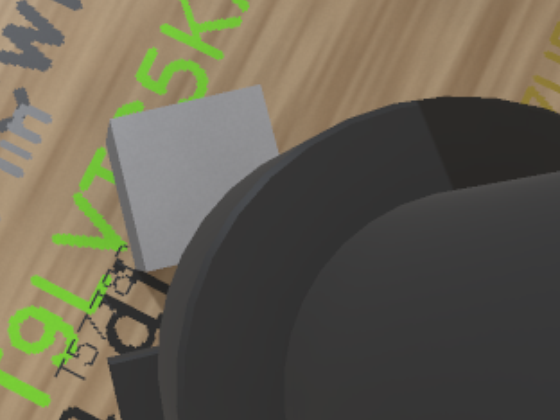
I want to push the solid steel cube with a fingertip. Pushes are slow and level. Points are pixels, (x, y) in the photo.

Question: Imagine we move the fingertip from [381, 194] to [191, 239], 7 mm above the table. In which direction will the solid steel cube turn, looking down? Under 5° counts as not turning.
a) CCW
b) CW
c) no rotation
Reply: b
